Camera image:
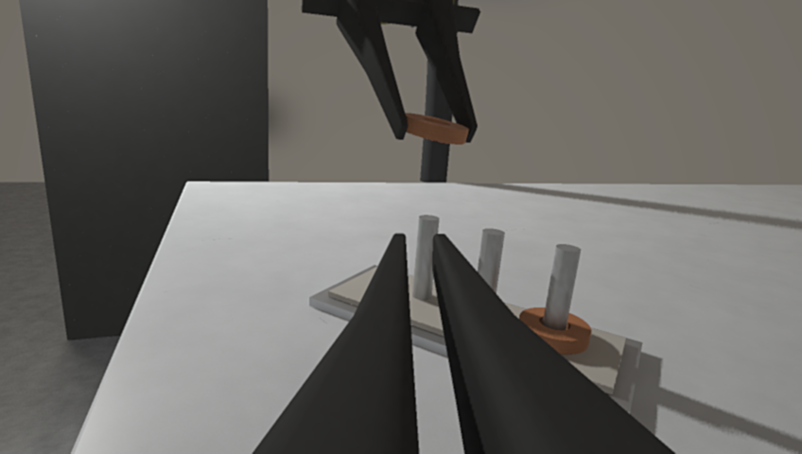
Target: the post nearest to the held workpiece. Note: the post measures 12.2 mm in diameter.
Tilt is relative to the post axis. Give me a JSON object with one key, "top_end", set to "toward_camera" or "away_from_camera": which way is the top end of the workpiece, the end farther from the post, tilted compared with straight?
{"top_end": "toward_camera"}
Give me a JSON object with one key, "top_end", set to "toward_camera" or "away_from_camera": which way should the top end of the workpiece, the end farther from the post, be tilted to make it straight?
{"top_end": "away_from_camera"}
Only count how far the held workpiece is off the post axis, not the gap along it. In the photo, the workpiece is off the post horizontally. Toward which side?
The left side
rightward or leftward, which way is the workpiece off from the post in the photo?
leftward
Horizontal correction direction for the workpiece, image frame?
right
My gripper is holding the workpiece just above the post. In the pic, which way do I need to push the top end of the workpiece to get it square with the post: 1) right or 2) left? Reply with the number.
2
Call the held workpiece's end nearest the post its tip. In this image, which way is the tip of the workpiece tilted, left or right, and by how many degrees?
Left, 9 degrees
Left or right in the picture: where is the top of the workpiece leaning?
Right
